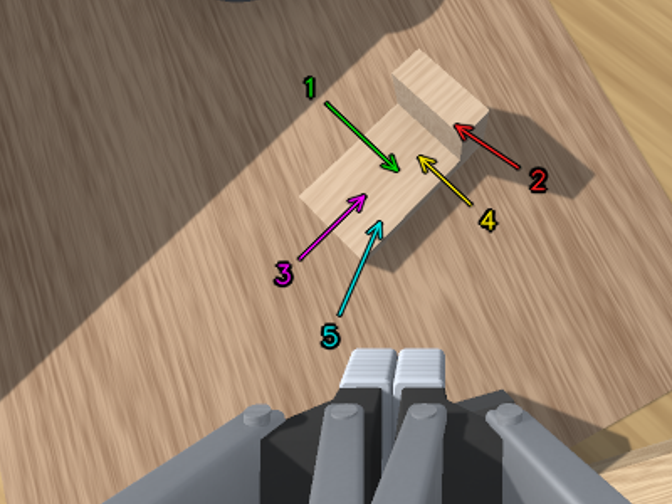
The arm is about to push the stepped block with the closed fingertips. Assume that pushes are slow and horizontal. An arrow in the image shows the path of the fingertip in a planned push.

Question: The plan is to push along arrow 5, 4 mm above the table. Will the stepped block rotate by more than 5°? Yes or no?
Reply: No
